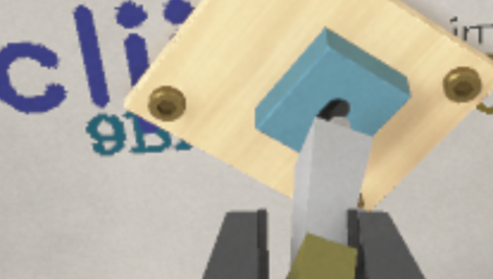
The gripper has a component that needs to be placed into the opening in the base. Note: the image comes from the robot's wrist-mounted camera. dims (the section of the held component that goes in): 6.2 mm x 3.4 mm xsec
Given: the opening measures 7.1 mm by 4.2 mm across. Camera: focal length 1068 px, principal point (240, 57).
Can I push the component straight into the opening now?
Not yet. Swing the component's tail end 9° to the right and 3° away from the viewer, pivoting on its leading end. Twist it 18° clockwise, as seen from its tail end. Move the component 3.8 mm away from the viewer. Then push it straight in.
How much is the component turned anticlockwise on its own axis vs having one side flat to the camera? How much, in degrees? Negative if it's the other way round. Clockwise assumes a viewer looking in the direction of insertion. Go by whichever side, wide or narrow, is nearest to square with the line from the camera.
-13
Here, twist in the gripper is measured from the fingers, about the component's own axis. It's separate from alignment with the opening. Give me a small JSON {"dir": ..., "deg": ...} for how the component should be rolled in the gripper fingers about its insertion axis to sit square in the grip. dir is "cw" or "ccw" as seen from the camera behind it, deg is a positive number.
{"dir": "ccw", "deg": 17}
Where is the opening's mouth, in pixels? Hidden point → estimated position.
(332, 114)
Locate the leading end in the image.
(336, 131)
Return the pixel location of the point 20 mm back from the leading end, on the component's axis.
(324, 213)
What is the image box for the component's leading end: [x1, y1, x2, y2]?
[323, 115, 350, 146]
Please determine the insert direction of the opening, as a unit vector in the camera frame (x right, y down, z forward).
[0.01, -0.55, 0.83]
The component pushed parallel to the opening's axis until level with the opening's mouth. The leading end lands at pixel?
(332, 95)
